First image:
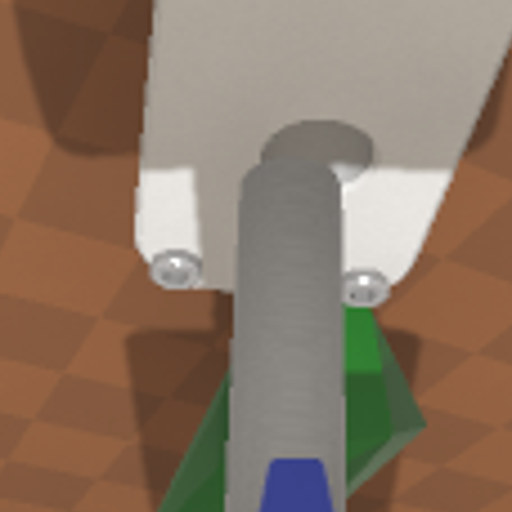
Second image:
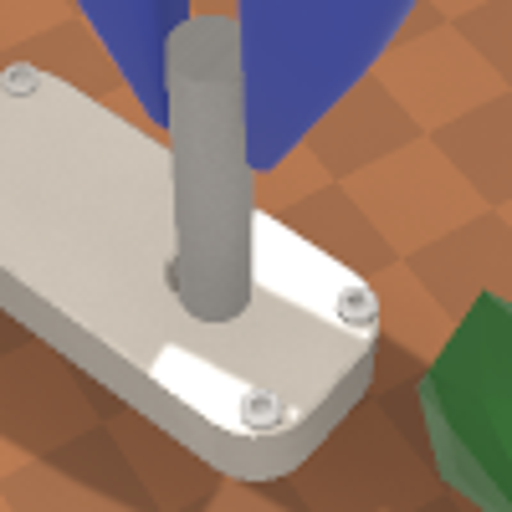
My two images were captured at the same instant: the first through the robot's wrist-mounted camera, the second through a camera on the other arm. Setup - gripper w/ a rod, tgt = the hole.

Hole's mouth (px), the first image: (320, 159)
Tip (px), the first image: (290, 190)
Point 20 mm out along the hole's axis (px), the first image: (320, 311)
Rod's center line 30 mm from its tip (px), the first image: (286, 430)
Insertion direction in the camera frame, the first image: [0.01, -0.92, 0.39]
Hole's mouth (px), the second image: (205, 271)
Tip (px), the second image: (215, 291)
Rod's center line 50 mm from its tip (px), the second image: (211, 79)
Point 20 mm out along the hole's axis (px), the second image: (202, 195)
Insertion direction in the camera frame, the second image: [0.02, 0.56, 0.83]
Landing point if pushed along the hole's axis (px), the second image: (215, 296)
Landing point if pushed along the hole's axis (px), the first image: (291, 181)
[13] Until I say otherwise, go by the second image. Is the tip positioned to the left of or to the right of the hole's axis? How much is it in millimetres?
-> Right, 2 mm
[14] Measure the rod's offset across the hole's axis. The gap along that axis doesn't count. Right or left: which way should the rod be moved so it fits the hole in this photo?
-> left
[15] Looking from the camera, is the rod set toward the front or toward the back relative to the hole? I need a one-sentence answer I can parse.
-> It is set toward the front.
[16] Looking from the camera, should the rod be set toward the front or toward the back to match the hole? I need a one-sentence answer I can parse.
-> It should be set toward the back.
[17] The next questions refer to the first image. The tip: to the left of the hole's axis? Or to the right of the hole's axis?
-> Left
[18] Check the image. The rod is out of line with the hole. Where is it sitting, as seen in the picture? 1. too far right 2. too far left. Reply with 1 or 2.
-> 2
